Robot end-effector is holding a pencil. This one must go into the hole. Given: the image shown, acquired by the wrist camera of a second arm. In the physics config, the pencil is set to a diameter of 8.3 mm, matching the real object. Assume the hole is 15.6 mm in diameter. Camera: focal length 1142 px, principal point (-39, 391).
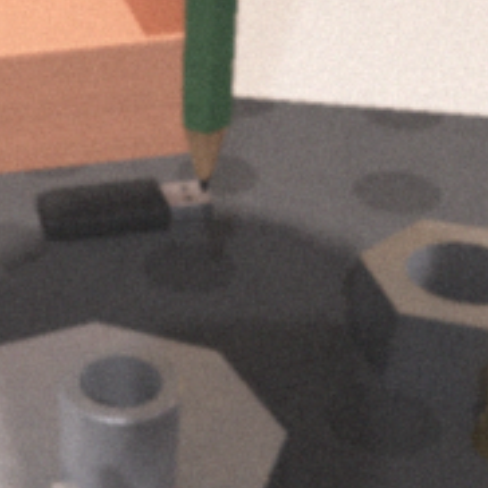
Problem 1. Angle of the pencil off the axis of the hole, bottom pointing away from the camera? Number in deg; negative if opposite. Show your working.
If it were straight, the pencil would be seen about 60° from end-on
It's seen about 51° from end-on
Its back end leans 60 - 51 = 9° closer to the camera, so its bottom points farther from the camera
=> 9

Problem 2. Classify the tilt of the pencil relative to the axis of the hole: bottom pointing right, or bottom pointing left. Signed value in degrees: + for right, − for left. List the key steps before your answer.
Bottom at (203, 191)
30 mm back along its center line: (209, 26)
If it were straight, that would be at (217, 10)
The difference has a component of 8.0 px left
At about 7.08 px/mm, that's 8.0 / 7.08 = 1.1 mm
Its back end leans asin(1.1 / 30) = 2° that way, so its bottom points right
=> 2

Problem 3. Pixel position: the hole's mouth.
(120, 381)

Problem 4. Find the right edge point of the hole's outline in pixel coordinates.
(163, 383)

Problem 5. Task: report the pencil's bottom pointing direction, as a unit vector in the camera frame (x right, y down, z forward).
[0.13, 0.66, 0.74]

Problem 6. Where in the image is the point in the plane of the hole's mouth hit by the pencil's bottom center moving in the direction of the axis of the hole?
(187, 382)

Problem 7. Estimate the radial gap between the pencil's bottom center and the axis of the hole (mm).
12.3 mm
